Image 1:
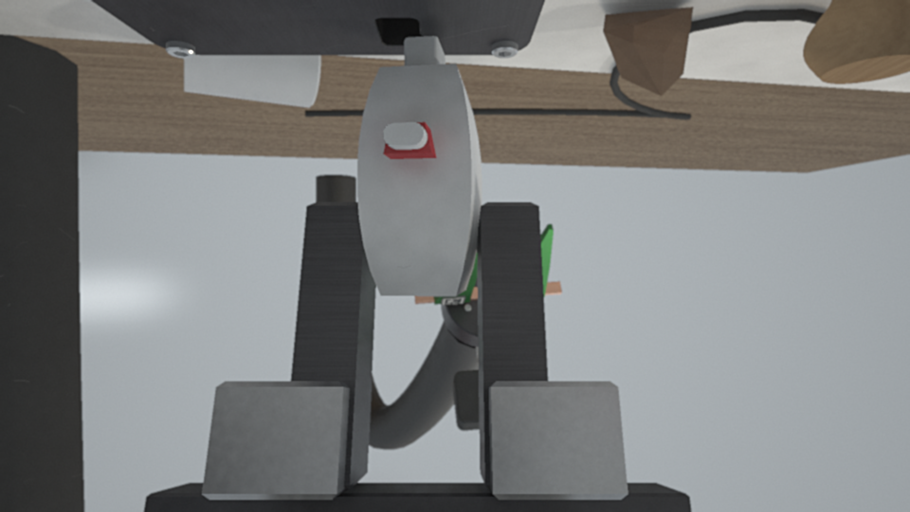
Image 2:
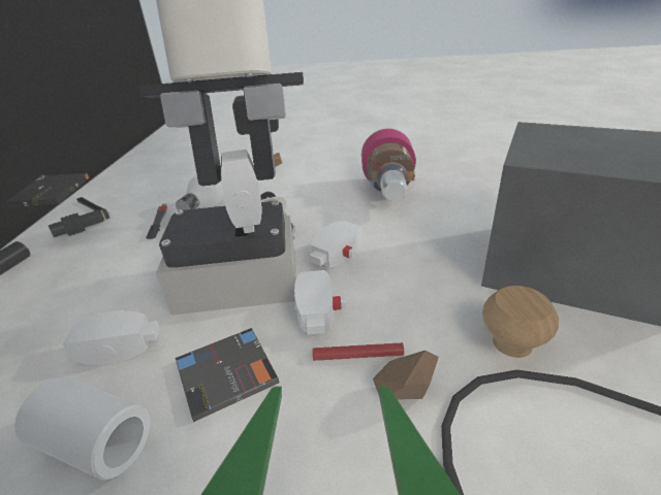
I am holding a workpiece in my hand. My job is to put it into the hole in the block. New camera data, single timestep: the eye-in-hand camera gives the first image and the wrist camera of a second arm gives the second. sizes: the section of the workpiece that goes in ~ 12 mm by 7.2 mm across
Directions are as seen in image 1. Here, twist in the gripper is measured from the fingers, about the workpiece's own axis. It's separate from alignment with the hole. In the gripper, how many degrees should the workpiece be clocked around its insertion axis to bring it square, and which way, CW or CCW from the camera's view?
8° CW

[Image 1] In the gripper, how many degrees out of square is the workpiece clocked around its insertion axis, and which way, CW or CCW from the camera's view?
8° CCW

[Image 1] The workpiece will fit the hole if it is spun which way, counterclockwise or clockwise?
clockwise

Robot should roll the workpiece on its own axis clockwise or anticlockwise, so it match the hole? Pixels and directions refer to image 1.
clockwise

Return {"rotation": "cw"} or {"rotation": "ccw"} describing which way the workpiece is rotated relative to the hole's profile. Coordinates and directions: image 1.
{"rotation": "ccw"}

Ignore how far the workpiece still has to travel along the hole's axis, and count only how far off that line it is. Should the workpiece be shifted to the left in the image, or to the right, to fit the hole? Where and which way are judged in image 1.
It should be shifted to the left.

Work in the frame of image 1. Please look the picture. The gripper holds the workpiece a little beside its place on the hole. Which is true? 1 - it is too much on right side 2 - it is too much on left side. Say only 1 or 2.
1

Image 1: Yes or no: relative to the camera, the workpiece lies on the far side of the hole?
Yes

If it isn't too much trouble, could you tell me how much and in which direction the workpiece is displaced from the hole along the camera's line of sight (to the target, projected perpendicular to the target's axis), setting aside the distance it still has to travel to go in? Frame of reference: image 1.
1.3 mm away from the camera

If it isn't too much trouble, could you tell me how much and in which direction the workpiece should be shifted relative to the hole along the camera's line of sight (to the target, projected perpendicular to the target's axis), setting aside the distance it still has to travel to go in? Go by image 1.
1.3 mm toward the camera
